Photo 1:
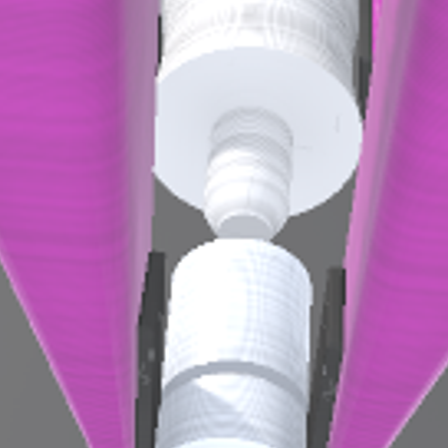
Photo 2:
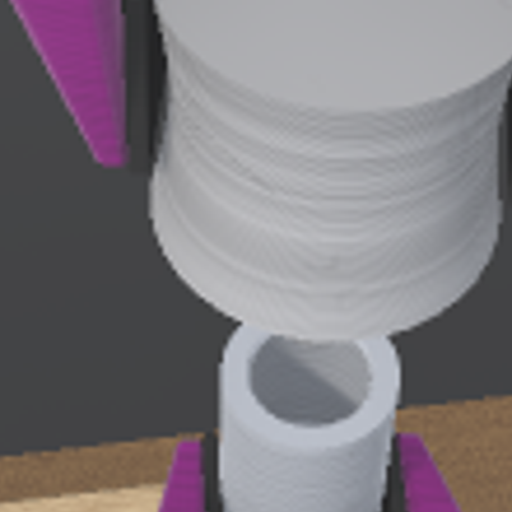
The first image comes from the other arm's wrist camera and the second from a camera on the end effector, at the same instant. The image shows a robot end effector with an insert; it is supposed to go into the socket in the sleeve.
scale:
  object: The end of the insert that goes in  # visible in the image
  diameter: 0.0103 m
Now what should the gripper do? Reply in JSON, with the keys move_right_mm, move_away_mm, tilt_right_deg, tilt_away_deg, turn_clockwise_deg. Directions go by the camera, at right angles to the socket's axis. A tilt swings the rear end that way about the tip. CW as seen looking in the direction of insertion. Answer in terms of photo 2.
{"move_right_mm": 0.1, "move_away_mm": 0.1, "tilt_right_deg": 0, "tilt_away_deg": 0, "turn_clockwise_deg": 0}
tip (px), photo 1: (244, 233)
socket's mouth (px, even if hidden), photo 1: (241, 288)
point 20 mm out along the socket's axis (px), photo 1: (249, 165)
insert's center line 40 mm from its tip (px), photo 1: (260, 17)
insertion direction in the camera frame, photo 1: [-0.07, 0.83, -0.56]
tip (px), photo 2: (314, 317)
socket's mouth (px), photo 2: (311, 371)
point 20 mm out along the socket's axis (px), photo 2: (323, 233)
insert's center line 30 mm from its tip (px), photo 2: (336, 79)
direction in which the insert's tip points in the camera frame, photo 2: [-0.05, 0.65, 0.75]
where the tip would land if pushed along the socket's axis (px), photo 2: (310, 372)
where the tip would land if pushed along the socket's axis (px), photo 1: (240, 287)

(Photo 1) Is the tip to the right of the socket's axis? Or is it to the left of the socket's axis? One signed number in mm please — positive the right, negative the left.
-0.1

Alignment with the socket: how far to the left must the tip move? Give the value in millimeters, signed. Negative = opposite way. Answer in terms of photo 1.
-0.1
